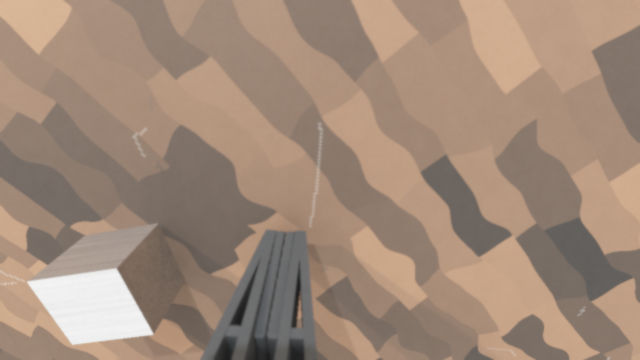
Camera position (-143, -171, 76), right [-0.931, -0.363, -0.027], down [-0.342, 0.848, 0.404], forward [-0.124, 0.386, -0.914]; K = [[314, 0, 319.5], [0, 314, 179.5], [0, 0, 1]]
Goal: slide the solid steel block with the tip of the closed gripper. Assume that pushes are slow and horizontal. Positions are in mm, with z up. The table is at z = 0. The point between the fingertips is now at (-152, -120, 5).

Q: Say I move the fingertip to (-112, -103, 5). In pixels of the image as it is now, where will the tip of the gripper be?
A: (132, 245)

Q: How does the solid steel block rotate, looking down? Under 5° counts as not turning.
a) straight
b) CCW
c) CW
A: b
